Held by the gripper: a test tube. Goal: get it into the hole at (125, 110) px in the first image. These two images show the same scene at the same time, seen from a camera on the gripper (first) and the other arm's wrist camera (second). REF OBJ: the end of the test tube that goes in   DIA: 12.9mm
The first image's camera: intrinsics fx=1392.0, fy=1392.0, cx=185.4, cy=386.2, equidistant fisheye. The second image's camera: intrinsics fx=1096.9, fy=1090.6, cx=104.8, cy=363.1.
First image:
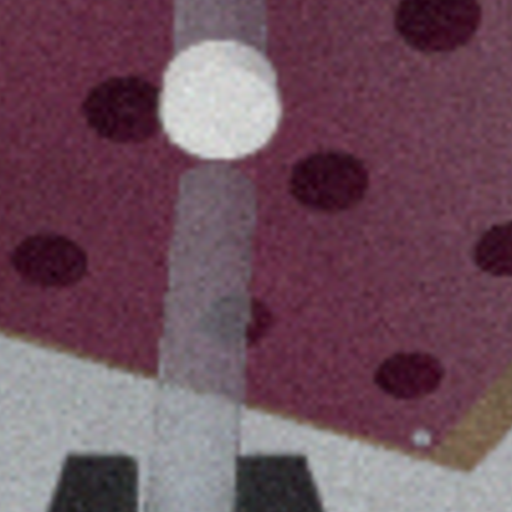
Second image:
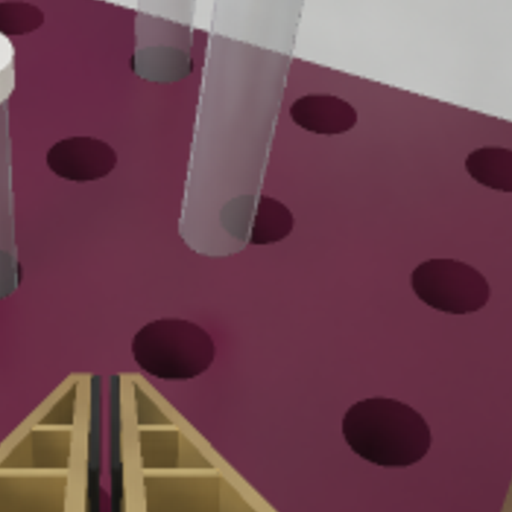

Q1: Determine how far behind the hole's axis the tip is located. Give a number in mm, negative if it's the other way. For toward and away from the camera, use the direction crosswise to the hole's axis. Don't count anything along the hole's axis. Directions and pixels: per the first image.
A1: 5
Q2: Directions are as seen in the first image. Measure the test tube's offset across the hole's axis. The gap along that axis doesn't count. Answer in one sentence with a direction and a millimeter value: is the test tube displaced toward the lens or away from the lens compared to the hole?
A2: It is displaced 5 mm away from the lens.
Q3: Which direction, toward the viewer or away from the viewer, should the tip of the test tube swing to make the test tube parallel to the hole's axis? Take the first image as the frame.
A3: Away
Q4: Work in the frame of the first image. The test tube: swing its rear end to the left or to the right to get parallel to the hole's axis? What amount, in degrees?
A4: Right, 3°
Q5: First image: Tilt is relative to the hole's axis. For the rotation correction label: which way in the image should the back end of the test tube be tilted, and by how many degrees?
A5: Right, 3°
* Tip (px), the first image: (216, 187)
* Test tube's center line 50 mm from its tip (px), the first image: (197, 416)
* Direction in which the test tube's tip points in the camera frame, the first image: [0.07, -0.77, 0.63]
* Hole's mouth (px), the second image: (173, 348)
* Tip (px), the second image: (214, 234)
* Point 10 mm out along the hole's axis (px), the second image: (177, 310)
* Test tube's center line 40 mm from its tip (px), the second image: (249, 52)
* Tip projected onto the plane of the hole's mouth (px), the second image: (207, 287)
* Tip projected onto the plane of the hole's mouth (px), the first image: (216, 137)
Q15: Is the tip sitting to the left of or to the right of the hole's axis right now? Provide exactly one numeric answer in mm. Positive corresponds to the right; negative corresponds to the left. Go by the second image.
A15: 5
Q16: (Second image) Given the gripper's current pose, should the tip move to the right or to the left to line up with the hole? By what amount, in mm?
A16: Left, 5 mm
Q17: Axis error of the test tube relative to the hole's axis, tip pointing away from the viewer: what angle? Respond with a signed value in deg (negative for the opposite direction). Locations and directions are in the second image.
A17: 3
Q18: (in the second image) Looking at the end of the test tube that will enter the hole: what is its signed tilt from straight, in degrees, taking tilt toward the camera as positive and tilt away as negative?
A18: -3°
